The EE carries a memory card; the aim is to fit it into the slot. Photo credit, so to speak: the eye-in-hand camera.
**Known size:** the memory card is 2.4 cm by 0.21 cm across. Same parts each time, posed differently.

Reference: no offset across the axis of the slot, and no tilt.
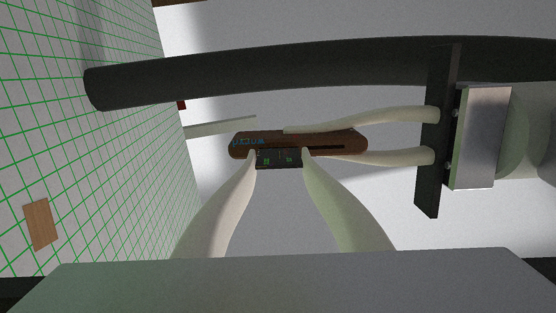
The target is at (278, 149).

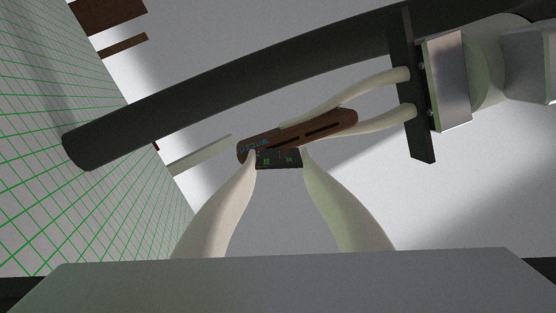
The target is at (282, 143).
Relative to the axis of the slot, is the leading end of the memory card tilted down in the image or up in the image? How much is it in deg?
Up, 3°
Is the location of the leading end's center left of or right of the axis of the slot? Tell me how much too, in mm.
Left, 5.0 mm
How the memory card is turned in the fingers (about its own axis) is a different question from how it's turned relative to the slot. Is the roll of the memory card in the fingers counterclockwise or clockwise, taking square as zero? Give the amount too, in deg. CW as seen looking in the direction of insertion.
0°
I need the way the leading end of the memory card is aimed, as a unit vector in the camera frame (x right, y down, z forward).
[-0.01, -0.29, 0.96]

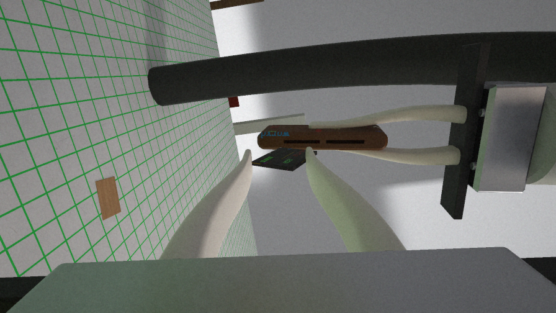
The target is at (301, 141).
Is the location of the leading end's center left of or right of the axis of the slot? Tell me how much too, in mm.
0.0 mm
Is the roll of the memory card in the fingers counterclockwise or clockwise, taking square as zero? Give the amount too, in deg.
0°
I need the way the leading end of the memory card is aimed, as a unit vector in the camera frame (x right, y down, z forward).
[0.49, -0.26, 0.83]

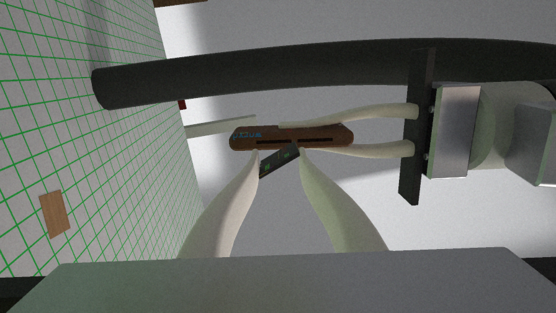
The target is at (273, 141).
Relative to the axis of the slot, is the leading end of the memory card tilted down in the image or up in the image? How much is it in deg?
Down, 4°
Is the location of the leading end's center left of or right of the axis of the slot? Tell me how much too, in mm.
Right, 2.9 mm
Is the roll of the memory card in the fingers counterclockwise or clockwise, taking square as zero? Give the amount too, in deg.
Counterclockwise, 29°
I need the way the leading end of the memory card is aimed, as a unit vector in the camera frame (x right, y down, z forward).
[-0.01, -0.23, 0.97]

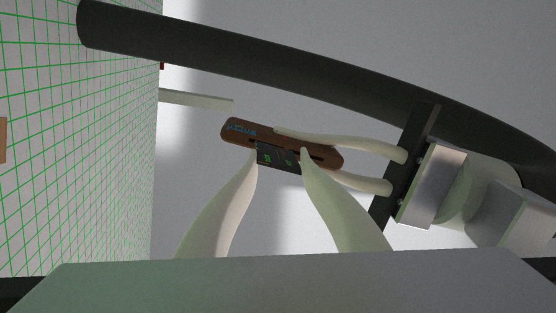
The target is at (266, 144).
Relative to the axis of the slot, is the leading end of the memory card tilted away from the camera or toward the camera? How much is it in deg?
Toward, 3°
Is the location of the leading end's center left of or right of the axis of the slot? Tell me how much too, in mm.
Right, 4.4 mm
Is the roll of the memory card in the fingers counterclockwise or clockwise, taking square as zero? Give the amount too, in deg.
Clockwise, 21°
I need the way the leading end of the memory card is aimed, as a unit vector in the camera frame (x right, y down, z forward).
[-0.12, -0.35, 0.93]

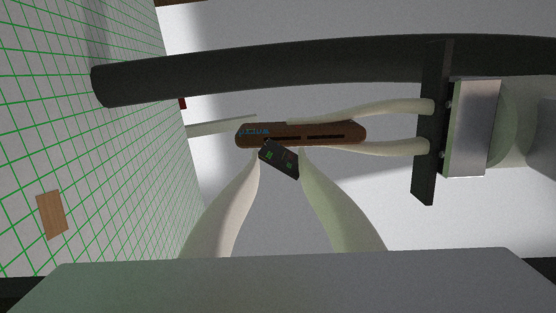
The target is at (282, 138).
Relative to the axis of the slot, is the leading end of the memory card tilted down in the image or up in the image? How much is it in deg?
Up, 1°
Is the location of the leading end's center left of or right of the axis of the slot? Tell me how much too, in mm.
Right, 1.4 mm
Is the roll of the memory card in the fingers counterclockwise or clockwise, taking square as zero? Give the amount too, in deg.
Clockwise, 31°
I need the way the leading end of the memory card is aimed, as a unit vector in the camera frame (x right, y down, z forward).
[0.15, -0.30, 0.94]

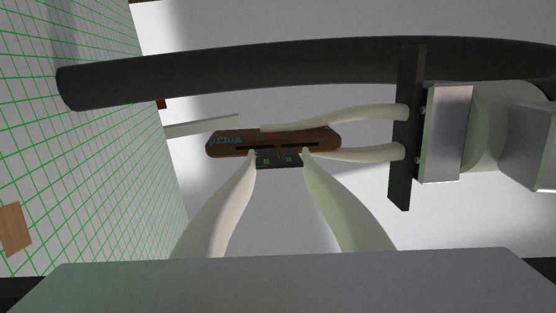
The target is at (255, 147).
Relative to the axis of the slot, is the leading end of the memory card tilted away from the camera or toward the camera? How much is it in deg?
Away, 2°
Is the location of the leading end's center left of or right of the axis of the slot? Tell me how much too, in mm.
Right, 12.5 mm
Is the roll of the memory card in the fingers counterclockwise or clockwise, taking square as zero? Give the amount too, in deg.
0°
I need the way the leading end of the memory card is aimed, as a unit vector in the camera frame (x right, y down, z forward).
[-0.07, -0.26, 0.96]

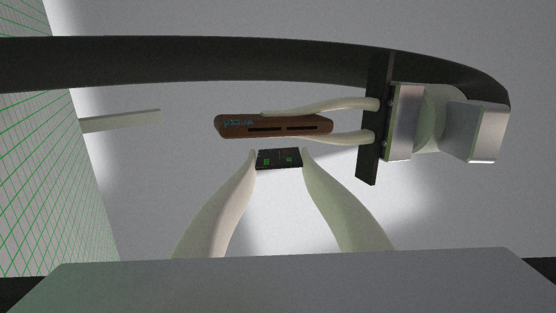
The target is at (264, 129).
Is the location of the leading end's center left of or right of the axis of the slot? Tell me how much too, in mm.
Left, 0.7 mm
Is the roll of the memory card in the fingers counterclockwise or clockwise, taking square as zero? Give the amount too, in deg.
Counterclockwise, 2°
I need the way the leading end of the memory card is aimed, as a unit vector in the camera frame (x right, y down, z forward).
[-0.01, -0.29, 0.96]
